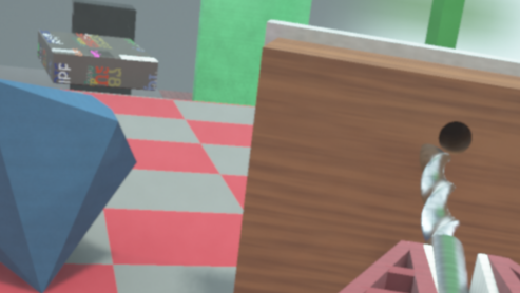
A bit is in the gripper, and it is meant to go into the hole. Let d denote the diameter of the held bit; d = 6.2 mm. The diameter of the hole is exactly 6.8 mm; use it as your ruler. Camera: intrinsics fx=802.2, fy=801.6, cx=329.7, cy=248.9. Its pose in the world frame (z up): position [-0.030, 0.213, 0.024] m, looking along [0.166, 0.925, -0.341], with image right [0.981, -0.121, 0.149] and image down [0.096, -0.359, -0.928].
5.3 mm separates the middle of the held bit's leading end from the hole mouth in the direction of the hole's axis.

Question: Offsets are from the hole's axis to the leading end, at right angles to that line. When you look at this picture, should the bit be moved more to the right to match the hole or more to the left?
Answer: right

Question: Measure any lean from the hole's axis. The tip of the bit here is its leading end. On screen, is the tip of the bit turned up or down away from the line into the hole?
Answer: up

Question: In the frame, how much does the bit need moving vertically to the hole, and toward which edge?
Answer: 2.1 mm, toward the top edge

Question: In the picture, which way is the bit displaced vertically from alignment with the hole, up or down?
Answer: Down

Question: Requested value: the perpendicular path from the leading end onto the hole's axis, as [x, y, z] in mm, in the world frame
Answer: [3.8, -0.8, 2.7]

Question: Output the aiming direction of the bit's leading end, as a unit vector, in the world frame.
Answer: [0.19, 0.97, 0.12]

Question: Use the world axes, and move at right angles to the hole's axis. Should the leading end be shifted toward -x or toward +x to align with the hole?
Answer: +x

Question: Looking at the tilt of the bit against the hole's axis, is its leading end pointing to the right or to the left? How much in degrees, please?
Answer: Right, 0.8 deg

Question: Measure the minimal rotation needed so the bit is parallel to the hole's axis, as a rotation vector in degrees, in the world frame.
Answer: [-7, 1, 0]

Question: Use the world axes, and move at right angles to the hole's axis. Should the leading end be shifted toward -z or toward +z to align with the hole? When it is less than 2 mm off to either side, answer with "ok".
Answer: +z

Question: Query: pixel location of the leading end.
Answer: (434, 153)

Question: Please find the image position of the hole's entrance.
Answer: (455, 137)

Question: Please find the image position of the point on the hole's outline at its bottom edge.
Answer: (454, 154)

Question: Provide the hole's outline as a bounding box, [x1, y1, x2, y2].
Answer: [438, 121, 472, 154]

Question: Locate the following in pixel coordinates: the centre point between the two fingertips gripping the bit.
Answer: (447, 286)

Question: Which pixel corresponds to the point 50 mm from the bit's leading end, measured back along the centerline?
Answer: (444, 271)

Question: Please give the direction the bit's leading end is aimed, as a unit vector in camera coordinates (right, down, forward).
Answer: [0.09, -0.44, 0.89]

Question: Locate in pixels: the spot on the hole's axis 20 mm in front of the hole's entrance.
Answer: (463, 160)

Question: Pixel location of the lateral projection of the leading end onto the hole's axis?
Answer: (457, 143)

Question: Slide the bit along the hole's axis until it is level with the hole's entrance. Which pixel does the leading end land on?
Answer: (433, 147)

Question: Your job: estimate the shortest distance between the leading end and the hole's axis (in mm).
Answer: 4.7 mm
